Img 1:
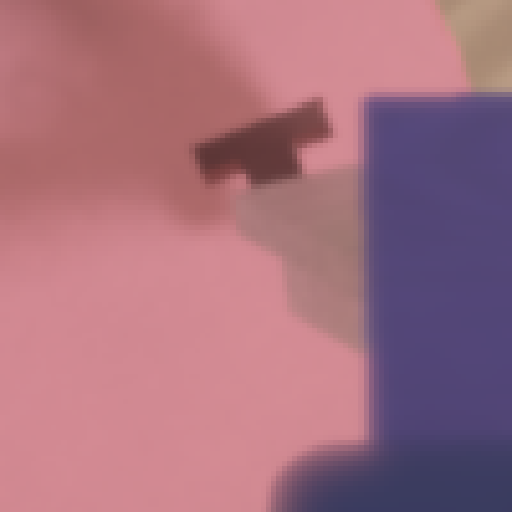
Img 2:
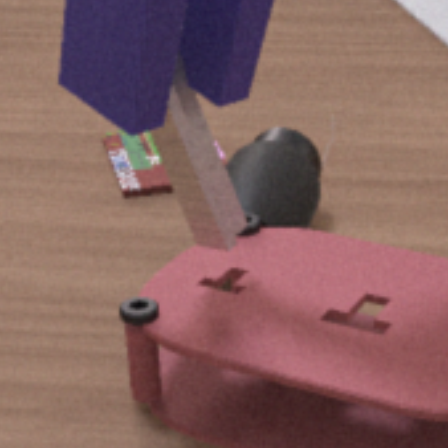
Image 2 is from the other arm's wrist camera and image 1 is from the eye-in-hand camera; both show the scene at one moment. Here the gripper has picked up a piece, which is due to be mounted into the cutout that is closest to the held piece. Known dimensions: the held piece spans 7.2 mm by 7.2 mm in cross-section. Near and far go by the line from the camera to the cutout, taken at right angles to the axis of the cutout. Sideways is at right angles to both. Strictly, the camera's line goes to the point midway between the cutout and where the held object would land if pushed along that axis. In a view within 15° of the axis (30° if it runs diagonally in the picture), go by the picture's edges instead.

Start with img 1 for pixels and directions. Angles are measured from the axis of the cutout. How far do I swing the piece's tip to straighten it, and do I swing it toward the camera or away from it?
8°, toward the camera
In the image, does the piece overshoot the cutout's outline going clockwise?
Yes.
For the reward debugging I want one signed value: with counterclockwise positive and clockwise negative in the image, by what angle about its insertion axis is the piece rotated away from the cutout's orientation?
-14°
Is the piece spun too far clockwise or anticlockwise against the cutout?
clockwise
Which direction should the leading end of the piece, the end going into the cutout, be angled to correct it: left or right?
right
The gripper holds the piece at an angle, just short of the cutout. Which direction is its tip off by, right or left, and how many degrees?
Left, 16 degrees
